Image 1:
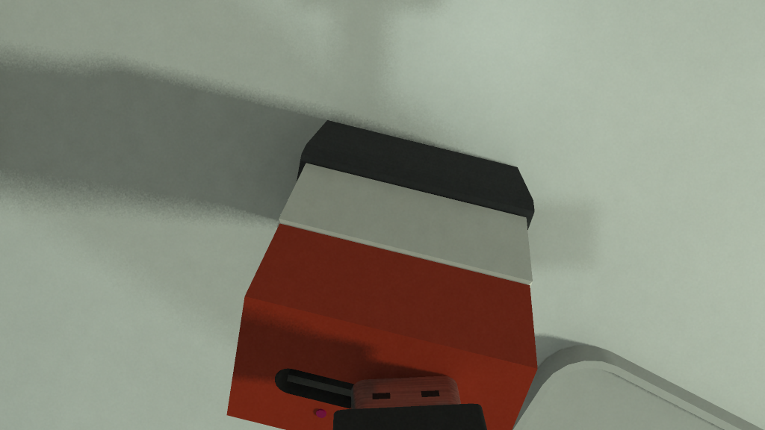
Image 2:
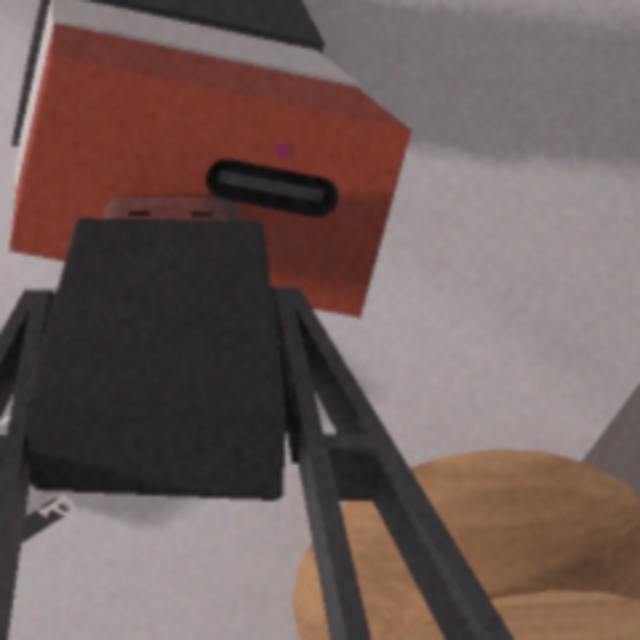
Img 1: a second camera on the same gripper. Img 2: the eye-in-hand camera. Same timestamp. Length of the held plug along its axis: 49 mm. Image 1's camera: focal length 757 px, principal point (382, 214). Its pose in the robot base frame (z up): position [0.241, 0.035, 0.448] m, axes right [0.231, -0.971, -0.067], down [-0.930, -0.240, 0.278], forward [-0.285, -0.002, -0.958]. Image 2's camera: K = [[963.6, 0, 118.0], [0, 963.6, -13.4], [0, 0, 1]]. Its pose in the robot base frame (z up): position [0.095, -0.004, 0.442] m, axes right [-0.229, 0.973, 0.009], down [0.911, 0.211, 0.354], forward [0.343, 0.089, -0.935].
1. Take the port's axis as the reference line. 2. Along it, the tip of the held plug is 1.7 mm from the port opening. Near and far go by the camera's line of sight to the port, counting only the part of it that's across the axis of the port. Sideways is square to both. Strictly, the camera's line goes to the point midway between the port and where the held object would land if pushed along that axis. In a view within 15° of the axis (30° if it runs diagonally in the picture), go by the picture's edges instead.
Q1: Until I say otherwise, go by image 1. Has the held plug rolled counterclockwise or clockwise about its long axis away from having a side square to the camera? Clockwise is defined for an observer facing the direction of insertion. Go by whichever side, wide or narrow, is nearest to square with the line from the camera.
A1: clockwise

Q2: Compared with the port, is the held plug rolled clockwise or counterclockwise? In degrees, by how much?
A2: counterclockwise, 14 degrees

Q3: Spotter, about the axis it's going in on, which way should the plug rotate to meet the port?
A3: Clockwise

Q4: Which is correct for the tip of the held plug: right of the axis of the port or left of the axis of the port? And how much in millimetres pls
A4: right, 14.4 mm

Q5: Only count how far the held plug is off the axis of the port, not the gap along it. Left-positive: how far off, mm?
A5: -14.4 mm

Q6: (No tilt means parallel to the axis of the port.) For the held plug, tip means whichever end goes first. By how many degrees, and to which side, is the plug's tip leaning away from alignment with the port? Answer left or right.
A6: 7 degrees, left

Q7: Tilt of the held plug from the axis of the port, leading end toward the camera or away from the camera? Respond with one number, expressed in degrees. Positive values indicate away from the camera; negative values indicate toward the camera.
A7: 7

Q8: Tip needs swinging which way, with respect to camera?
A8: Toward the camera.

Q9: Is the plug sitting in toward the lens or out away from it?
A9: in

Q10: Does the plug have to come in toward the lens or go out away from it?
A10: out

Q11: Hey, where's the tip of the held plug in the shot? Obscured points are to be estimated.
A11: (404, 389)

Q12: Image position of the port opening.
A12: (326, 390)

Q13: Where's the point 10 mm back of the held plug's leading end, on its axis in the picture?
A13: (407, 424)

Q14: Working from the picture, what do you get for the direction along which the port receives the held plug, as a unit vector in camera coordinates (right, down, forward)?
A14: [0.12, -0.48, 0.87]

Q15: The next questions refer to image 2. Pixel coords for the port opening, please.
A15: (272, 188)

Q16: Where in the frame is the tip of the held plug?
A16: (172, 214)

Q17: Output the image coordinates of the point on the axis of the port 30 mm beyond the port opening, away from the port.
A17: (328, 276)

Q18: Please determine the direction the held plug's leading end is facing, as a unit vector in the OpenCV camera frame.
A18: [0.09, -0.23, 0.97]

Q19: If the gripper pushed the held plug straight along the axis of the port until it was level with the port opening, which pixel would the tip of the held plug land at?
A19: (171, 210)

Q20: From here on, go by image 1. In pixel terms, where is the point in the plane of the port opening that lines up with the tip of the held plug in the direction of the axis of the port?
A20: (405, 383)

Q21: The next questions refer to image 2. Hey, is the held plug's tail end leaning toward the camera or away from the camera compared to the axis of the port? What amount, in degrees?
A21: away, 1 degree
